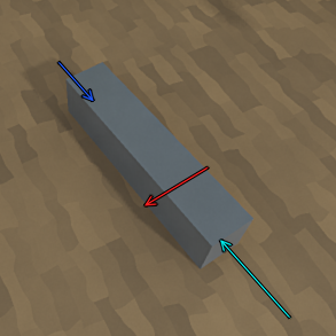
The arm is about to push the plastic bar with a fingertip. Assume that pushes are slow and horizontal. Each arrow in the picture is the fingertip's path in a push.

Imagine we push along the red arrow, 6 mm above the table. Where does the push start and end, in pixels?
From (207, 167) to (145, 205)

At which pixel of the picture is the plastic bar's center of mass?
(147, 156)

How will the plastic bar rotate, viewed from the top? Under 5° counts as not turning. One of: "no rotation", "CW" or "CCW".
CW
